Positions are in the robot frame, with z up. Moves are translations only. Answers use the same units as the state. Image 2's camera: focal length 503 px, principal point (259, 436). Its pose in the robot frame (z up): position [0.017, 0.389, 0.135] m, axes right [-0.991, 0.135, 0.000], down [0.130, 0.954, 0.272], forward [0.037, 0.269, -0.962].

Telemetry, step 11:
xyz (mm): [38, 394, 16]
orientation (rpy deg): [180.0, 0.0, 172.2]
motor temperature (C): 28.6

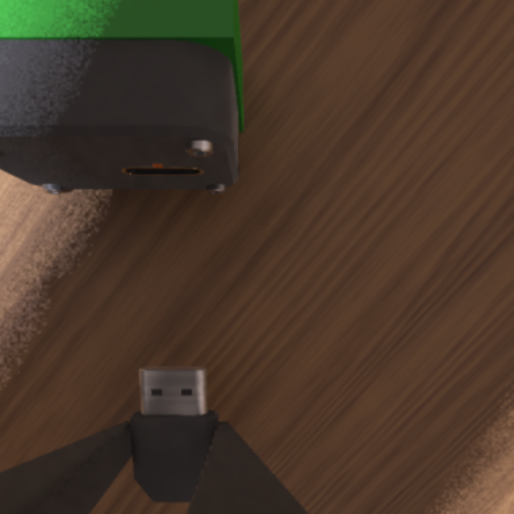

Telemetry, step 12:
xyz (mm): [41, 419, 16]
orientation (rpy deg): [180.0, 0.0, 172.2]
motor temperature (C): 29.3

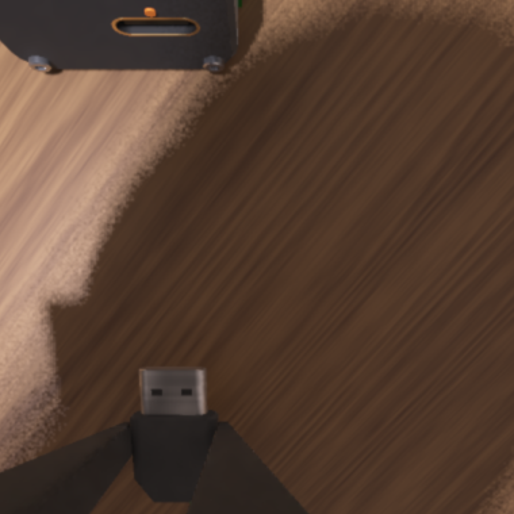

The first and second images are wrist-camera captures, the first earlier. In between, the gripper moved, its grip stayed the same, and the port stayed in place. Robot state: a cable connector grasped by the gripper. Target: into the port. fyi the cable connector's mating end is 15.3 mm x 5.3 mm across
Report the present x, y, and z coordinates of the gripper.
[41, 419, 16]
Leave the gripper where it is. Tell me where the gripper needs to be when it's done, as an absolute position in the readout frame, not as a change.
[41, 419, 16]
